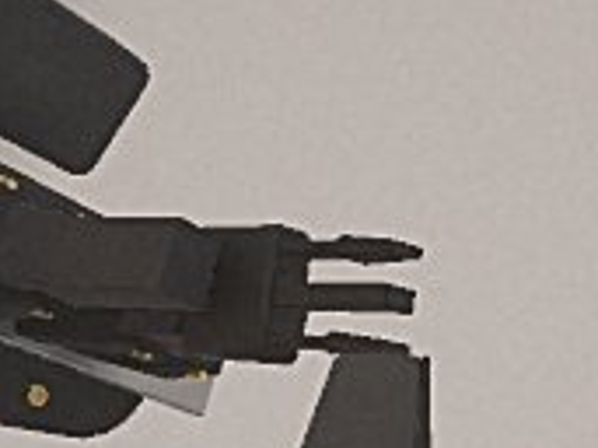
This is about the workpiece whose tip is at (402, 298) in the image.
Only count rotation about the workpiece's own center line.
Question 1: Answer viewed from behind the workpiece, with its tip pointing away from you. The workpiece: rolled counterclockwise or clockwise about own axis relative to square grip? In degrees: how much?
clockwise, 12°
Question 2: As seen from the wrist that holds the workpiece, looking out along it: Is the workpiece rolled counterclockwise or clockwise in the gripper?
clockwise
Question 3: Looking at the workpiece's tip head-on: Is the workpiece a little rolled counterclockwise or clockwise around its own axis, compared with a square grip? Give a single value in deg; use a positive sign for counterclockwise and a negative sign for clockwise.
+12
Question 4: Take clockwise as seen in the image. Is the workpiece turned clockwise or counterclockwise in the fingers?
counterclockwise
